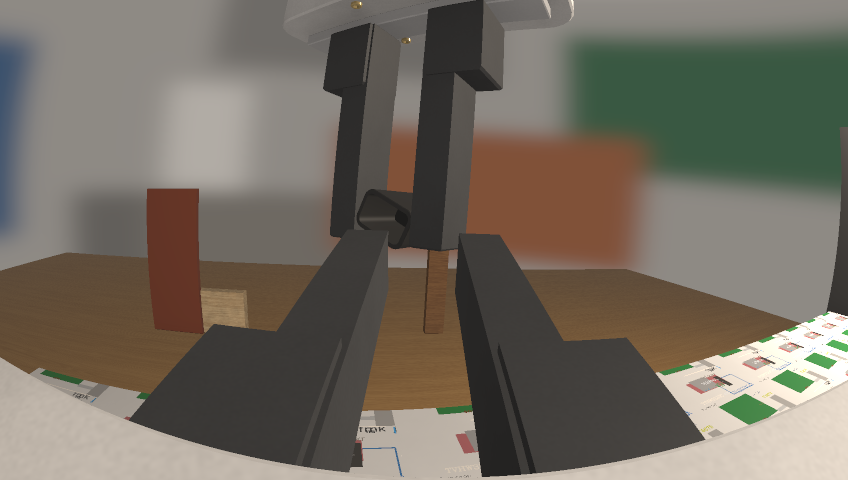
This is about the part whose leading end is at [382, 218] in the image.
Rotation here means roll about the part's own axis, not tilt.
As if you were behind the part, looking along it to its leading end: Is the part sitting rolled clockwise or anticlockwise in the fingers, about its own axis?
anticlockwise
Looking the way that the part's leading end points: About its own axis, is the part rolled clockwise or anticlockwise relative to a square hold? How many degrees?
anticlockwise, 24°
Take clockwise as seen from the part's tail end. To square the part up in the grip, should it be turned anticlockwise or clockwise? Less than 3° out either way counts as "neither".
clockwise
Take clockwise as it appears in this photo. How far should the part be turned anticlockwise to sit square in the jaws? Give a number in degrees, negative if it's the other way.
24
